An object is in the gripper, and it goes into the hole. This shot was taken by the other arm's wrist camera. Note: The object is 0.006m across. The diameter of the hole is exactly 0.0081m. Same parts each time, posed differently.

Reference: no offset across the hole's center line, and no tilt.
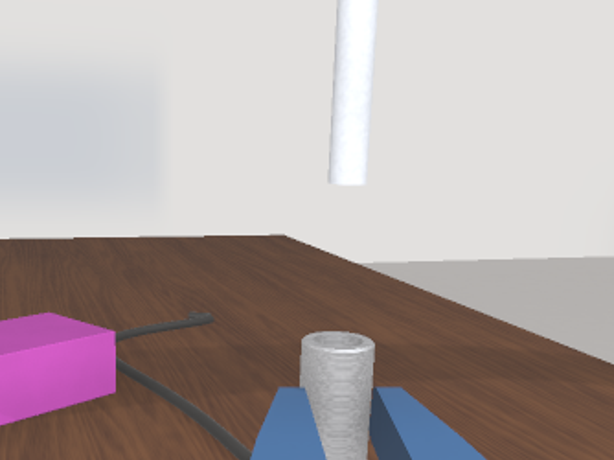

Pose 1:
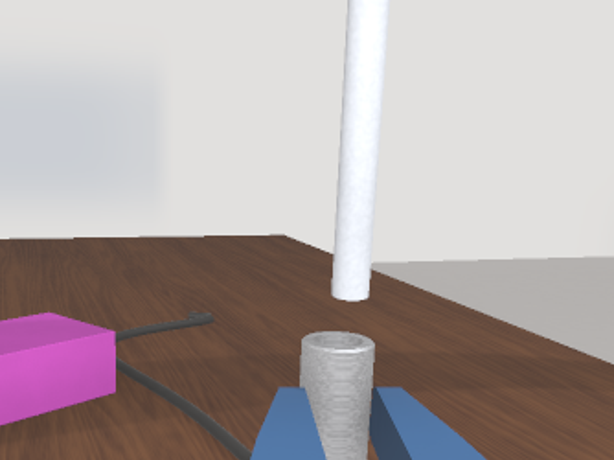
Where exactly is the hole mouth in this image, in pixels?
(338, 340)

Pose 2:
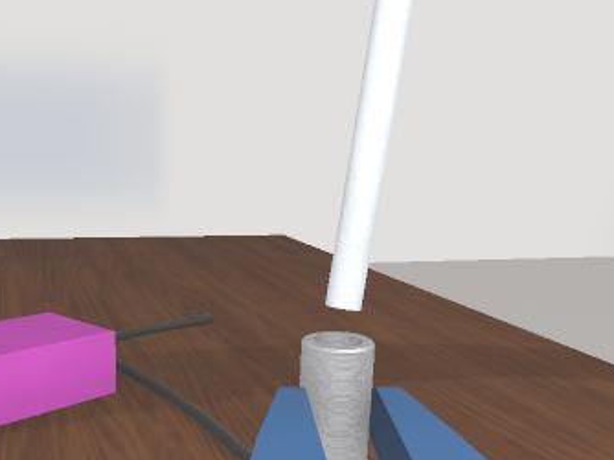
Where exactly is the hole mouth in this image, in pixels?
(338, 340)

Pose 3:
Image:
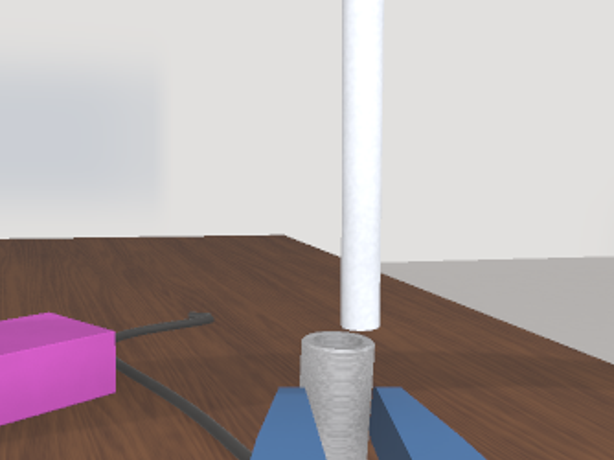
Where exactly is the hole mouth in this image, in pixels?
(338, 340)

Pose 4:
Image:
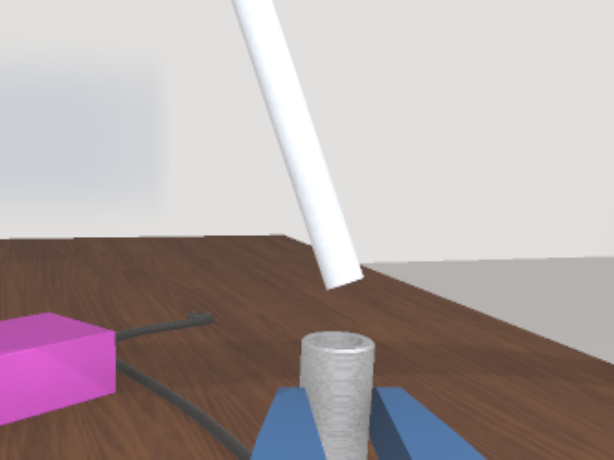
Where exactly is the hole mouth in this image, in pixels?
(338, 340)

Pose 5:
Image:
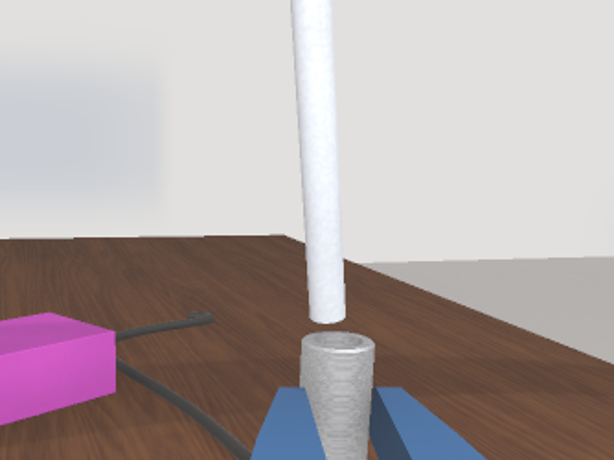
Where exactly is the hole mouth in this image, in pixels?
(338, 340)
